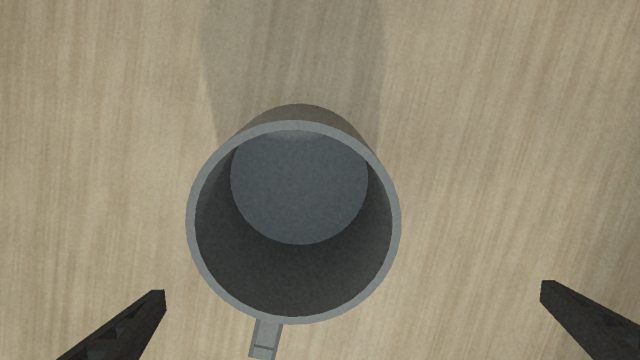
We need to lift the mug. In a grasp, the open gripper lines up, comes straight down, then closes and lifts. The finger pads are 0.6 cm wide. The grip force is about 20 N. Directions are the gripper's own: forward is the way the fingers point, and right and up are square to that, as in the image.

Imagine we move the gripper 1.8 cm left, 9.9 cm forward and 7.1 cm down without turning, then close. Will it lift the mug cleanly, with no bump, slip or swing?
No.

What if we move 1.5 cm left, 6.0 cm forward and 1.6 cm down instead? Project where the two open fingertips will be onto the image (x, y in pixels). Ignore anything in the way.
(178, 263) and (424, 257)

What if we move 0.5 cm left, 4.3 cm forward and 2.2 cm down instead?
(196, 295) and (464, 289)

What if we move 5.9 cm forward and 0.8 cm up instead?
(212, 204) and (467, 199)
